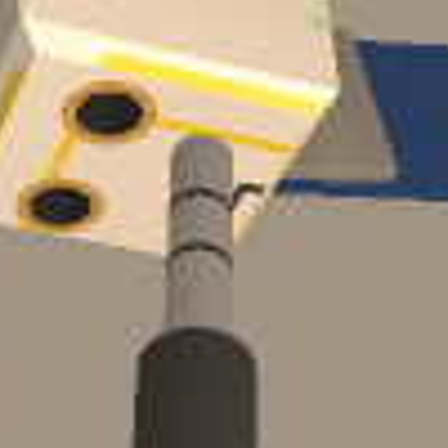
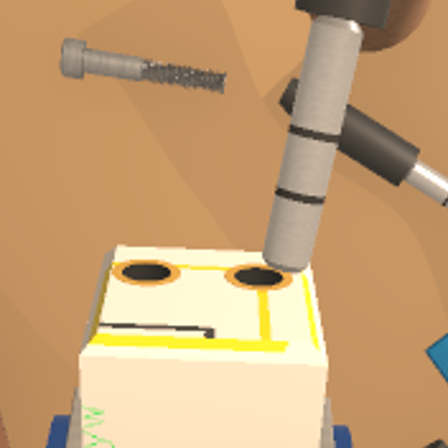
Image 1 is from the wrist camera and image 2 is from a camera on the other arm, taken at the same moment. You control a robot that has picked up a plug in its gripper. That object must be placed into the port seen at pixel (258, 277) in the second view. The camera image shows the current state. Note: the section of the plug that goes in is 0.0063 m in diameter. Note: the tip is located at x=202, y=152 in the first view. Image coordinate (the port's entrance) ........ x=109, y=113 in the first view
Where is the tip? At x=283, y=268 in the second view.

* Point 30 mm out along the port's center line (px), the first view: x=129, y=368
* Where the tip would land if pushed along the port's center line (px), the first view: x=198, y=113
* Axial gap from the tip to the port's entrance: 5 mm
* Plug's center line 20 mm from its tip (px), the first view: x=198, y=293
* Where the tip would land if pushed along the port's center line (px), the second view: x=281, y=303
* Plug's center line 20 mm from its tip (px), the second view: x=319, y=107
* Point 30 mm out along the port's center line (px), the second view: x=273, y=46
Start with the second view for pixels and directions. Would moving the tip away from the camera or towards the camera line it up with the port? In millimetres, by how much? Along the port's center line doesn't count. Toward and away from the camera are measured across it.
9 mm away
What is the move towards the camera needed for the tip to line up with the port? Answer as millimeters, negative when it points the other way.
-9
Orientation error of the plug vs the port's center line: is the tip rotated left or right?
Left
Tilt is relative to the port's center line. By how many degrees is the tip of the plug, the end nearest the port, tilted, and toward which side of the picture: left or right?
8° to the left
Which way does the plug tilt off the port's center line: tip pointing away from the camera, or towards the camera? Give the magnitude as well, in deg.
10° towards
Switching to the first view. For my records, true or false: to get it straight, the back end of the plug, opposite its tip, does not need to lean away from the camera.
False
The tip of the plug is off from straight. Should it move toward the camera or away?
toward
